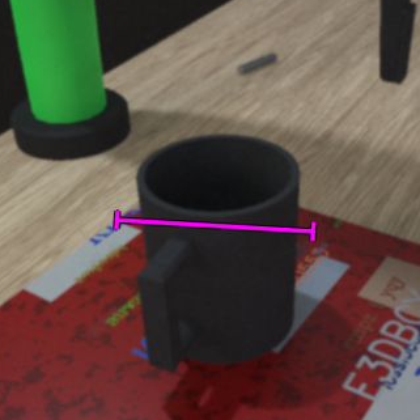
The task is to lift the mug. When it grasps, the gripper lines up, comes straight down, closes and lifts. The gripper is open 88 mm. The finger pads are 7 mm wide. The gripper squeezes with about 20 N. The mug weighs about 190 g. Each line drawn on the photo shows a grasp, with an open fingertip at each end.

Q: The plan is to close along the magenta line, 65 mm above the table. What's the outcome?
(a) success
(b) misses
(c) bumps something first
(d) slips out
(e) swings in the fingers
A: a
